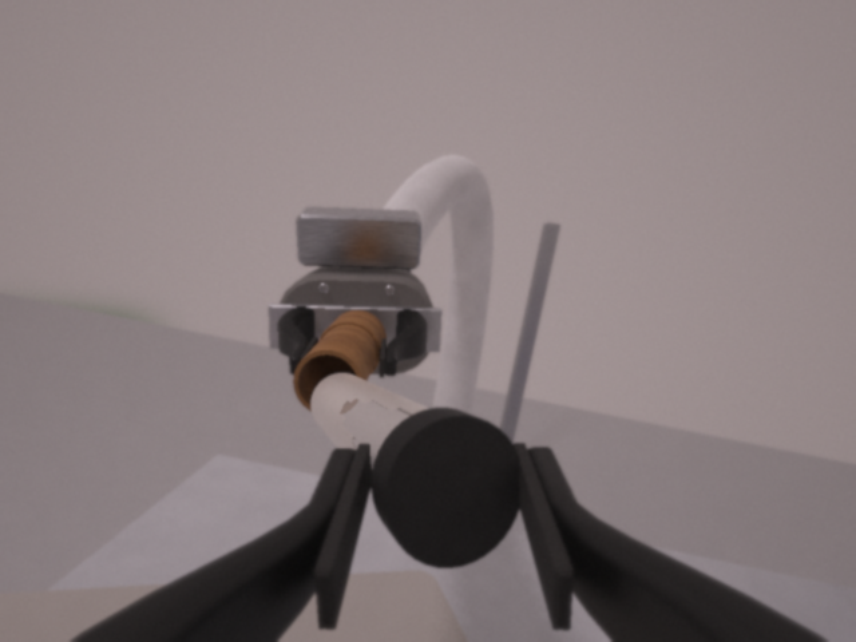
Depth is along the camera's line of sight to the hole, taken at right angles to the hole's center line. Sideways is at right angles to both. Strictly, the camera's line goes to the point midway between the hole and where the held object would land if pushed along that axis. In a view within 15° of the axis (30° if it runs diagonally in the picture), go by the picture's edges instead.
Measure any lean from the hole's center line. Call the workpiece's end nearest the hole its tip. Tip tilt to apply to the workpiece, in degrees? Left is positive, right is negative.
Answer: -13°

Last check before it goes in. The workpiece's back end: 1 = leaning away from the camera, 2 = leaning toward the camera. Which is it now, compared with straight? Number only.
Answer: 2

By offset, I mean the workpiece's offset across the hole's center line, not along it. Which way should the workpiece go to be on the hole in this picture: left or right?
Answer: left
